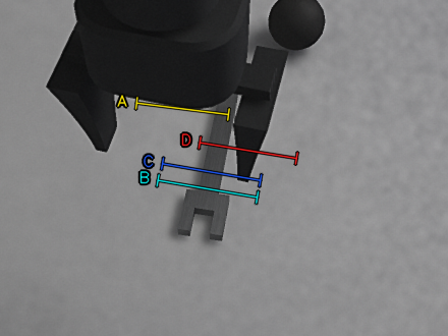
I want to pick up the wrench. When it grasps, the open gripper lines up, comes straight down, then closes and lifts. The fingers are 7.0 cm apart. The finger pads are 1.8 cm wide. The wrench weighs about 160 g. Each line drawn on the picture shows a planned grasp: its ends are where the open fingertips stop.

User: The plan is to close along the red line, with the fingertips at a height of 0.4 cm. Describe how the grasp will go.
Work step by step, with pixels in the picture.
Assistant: Open fingertips: (199, 142) and (296, 158)
Way in: clear.
The fingers overlap it by 0.4 cm from their tips.
Width at the pads: 1.3 cm
Once gripped, the pads press on it head-on.
Weight: about 160 g
Center of mass: (218, 144), 0.1 cm horizontally from the middle of where it's gripped
The pads can hold that.
Answer: It's held firmly, and lifts cleanly.
